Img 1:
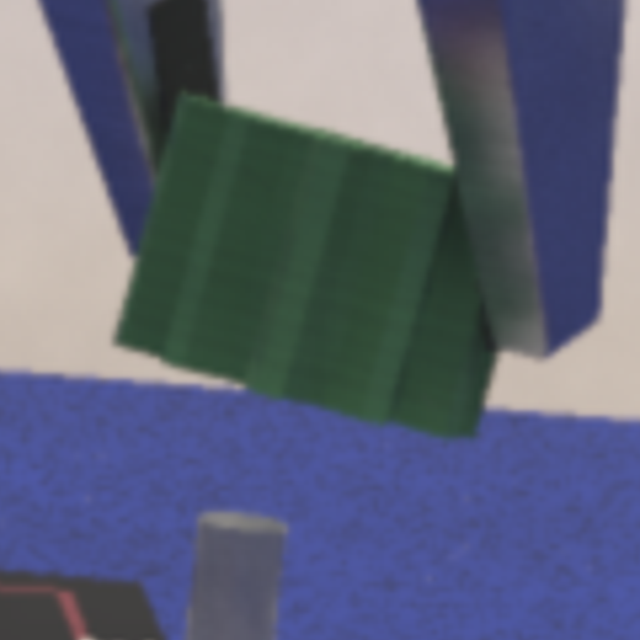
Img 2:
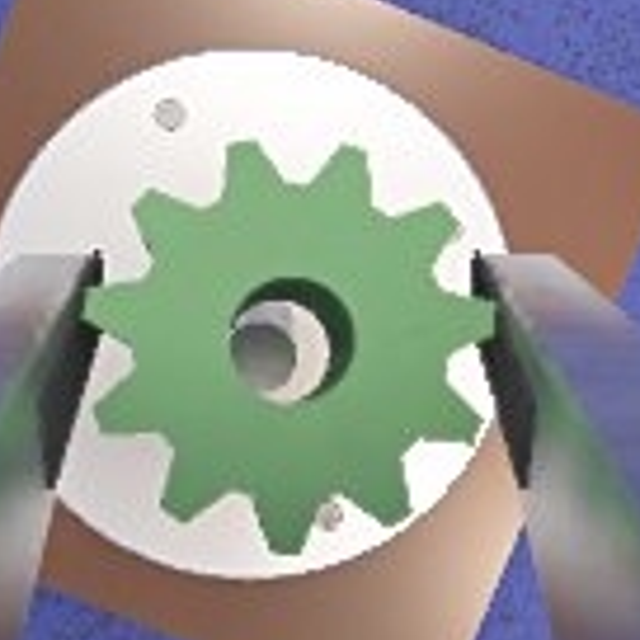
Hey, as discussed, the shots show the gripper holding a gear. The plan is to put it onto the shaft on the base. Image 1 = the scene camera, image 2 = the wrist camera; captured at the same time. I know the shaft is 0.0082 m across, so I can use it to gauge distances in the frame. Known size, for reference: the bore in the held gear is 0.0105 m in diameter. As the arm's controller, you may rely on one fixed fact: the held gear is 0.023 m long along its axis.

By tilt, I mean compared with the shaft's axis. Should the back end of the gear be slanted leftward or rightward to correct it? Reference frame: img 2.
It should be slanted leftward.
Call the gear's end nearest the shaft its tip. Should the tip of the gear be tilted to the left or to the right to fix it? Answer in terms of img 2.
The tip should be tilted to the right.
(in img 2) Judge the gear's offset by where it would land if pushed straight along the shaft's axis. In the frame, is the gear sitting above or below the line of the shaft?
Above
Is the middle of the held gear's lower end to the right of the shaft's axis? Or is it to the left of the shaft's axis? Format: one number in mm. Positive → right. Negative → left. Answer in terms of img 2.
+2.1
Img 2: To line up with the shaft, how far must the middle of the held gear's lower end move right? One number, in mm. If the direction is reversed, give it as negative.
-2.1
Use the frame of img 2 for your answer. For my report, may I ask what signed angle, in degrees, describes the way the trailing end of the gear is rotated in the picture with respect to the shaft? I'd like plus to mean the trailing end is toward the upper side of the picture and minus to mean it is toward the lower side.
+10°
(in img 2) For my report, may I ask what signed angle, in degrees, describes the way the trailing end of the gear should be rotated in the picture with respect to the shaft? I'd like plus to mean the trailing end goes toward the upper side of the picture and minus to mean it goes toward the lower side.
-10°
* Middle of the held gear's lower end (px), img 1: [291, 389]
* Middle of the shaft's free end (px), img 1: [242, 521]
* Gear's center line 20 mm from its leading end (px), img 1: [350, 178]
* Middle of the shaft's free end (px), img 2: [259, 357]
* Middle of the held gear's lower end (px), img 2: [277, 351]
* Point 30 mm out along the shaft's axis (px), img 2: [252, 401]
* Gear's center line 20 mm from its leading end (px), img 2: [290, 341]
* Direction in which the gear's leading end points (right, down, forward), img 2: [-0.06, 0.14, 0.99]
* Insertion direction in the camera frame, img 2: [0.00, -0.03, 1.00]
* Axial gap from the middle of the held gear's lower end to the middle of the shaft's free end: 12.7 mm
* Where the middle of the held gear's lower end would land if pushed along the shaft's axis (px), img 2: [278, 337]
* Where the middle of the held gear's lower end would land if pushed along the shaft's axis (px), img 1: [275, 524]
